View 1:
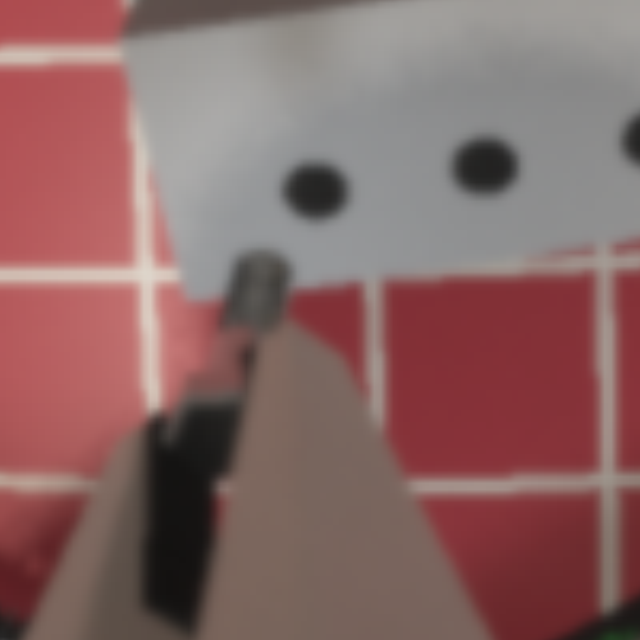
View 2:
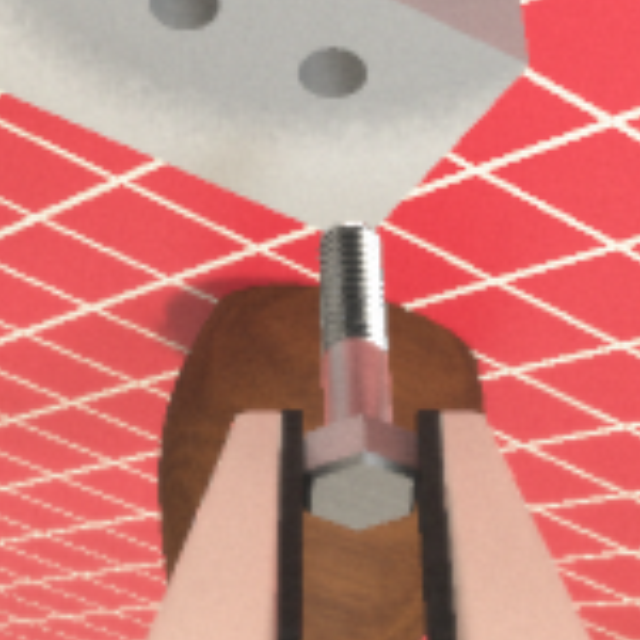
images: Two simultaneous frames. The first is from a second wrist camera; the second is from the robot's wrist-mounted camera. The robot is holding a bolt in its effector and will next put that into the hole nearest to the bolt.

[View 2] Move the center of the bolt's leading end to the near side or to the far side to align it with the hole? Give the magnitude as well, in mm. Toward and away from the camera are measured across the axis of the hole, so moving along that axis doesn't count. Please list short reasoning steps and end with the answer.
View 2: tip at [349, 241], hole at [332, 73]
View 1: tip at [263, 273], hole at [315, 191]
Let g be the gap along the axis, d the offset away from view 2's camera, and s the offset to the right in view 2
s ≈ 1.2 mm
In view 2 it looks 12.8 mm out along the axis: 0.7 g + 0.72 d = 12.8
In view 1 it looks 6.9 mm out along the axis: 0.52 g - 0.54 d + 0.66 s = 6.9
Solving: g = 15.0 mm, d = 3.2 mm
Answer: Near side, 3.2 mm
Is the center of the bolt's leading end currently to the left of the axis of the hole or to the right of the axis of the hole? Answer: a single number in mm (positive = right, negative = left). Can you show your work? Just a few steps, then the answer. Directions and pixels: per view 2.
Tip at [349, 241], hole at [332, 73]
Gap along the axis ≈ 15.2 mm
Pushed straight in, it lands at [347, 99]
Its miss has a component of 14.3 px right
Scale that way ≈ 11.67 px/mm
Offset = 14.3 / 11.67 = 1.2 mm
Answer: 1.2
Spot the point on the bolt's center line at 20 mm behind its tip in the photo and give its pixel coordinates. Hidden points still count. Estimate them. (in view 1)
[226, 428]
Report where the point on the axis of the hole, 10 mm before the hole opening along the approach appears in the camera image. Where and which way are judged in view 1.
[307, 253]
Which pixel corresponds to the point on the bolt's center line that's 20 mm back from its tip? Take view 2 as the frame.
[360, 477]
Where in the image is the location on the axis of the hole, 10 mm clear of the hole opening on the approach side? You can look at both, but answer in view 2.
[333, 162]
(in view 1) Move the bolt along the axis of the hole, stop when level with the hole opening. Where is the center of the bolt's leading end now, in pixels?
[280, 176]
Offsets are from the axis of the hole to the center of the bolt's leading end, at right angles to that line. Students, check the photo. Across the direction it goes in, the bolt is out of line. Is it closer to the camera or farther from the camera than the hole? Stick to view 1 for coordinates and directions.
Closer
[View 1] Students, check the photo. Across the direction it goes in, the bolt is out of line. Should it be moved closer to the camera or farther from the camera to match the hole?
Farther
